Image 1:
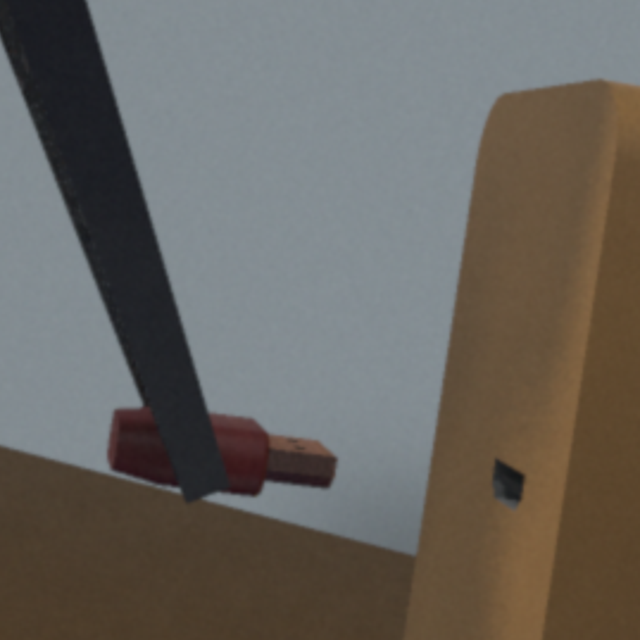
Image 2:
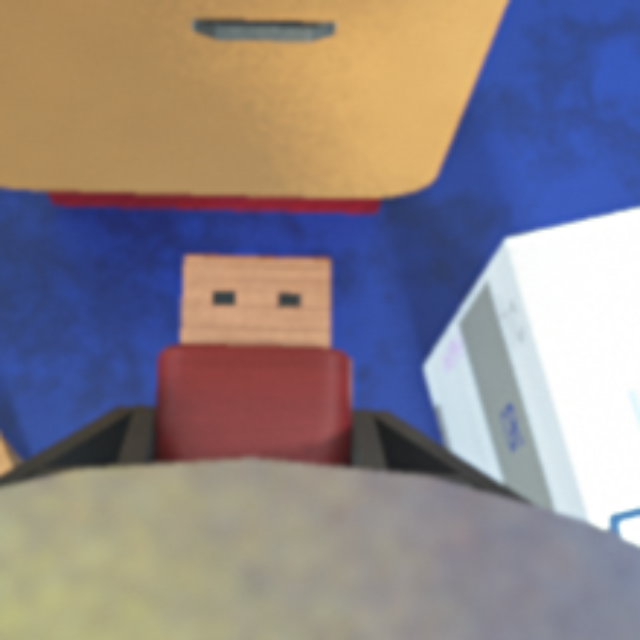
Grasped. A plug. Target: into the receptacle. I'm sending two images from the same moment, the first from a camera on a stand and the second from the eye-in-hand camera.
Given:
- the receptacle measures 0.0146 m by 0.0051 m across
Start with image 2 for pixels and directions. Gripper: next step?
It's lined up and straight, so slide it straight in.
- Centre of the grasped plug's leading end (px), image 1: [326, 465]
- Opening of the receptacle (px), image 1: [507, 485]
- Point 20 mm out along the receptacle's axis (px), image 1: [360, 467]
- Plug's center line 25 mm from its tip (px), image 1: [133, 441]
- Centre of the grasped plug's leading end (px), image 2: [257, 261]
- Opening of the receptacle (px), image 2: [263, 30]
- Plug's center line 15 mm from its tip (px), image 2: [253, 416]
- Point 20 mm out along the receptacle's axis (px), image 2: [258, 216]
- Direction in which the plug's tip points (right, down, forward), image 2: [0.02, -0.94, 0.33]
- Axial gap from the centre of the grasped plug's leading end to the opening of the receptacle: 24.5 mm
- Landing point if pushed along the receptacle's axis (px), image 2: [263, 32]
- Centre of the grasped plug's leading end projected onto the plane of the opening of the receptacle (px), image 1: [506, 487]
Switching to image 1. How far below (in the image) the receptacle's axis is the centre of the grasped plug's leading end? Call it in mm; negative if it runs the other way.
0.3
